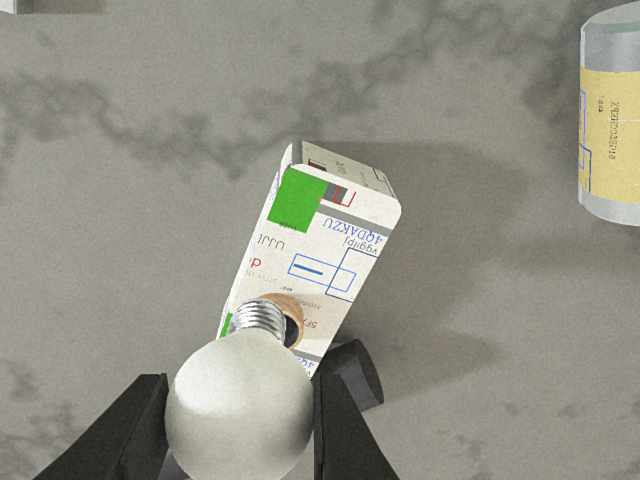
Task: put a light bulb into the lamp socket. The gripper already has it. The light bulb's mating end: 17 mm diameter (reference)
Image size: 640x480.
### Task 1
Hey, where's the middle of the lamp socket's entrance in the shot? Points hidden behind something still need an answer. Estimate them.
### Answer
[273, 332]
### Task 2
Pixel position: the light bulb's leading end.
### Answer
[259, 320]
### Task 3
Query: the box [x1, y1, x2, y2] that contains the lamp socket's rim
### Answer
[248, 312, 299, 351]
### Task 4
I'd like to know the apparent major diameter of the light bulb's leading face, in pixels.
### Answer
50 px
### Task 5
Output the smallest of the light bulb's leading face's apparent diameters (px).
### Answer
43 px
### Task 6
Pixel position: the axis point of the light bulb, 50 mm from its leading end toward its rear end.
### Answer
[233, 454]
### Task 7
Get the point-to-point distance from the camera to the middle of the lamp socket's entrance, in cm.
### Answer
15.9 cm
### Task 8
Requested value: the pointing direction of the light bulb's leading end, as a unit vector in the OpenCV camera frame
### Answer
[-0.01, -0.36, 0.93]
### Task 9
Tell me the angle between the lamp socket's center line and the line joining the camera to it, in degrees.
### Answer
40°
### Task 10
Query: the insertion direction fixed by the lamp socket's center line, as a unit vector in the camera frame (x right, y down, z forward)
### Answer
[-0.04, -0.47, 0.88]
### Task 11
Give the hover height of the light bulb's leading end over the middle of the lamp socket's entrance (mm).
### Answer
11 mm
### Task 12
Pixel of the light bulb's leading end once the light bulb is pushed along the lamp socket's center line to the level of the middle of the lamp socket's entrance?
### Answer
[261, 298]
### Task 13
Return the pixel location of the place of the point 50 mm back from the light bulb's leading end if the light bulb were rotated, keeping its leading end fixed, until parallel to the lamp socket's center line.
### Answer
[240, 473]
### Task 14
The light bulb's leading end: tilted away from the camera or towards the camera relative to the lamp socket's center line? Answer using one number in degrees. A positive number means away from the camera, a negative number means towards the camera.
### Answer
6
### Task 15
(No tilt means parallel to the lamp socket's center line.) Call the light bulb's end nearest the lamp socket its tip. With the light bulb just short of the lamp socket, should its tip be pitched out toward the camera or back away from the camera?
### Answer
Out toward the camera
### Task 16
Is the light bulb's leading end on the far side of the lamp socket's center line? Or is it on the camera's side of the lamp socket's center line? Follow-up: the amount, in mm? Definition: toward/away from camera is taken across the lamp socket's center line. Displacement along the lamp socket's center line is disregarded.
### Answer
camera's side, 14 mm
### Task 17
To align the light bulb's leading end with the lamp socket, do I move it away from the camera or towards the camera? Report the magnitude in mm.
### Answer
away, 14 mm
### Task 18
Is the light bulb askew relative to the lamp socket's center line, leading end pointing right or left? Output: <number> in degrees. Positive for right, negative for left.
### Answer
2
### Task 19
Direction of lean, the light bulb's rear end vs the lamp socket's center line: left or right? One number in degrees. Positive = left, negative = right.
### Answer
2
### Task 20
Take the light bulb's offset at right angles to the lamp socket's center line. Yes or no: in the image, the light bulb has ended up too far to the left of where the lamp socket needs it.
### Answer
Yes
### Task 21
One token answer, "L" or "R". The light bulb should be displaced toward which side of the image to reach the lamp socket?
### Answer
R
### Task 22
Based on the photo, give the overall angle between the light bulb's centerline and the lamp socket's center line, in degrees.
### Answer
7°
